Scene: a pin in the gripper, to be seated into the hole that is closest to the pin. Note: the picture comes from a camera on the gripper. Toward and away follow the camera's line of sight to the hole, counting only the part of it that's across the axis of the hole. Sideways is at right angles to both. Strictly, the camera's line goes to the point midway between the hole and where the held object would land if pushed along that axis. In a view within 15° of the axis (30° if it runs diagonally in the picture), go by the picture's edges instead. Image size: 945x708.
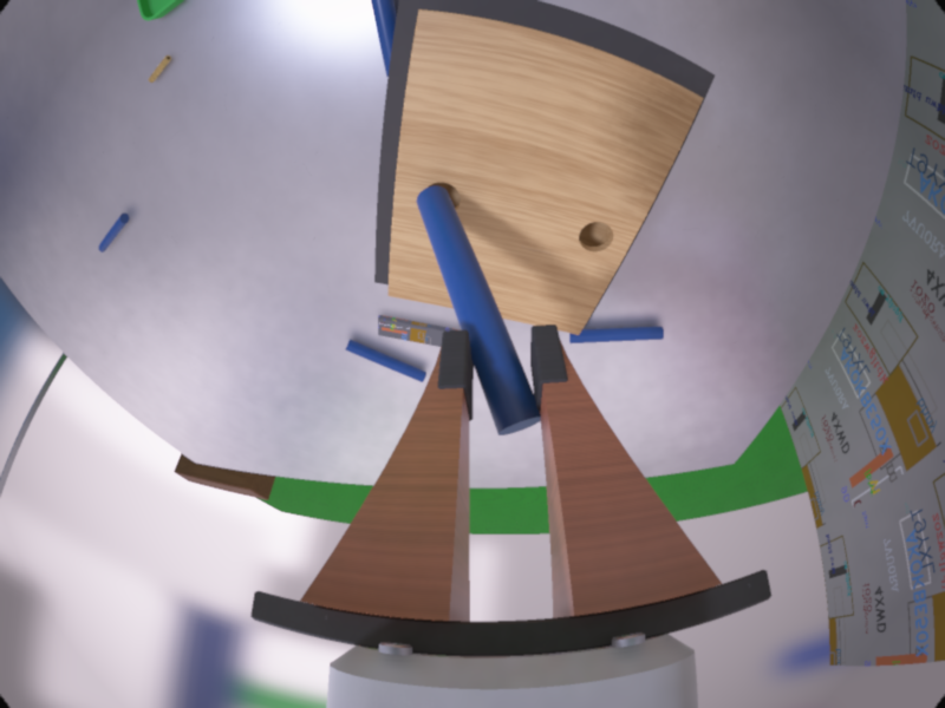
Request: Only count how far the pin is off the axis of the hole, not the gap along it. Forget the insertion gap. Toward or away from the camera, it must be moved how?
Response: Away from the camera
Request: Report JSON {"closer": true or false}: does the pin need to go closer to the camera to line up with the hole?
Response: {"closer": false}
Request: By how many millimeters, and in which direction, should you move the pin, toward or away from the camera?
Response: 1.0 mm away from the camera
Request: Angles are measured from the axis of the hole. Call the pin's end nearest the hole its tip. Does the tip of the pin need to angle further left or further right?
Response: Further right
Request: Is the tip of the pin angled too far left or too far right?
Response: Too far left
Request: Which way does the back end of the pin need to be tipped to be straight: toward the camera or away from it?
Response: The back end needs to be tipped toward the camera.
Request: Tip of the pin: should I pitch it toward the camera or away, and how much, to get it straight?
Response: Away, 6°
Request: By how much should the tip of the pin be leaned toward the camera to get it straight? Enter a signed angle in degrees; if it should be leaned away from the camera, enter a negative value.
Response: -6°
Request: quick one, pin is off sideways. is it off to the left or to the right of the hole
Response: to the left
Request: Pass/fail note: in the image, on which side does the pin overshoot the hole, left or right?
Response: Left
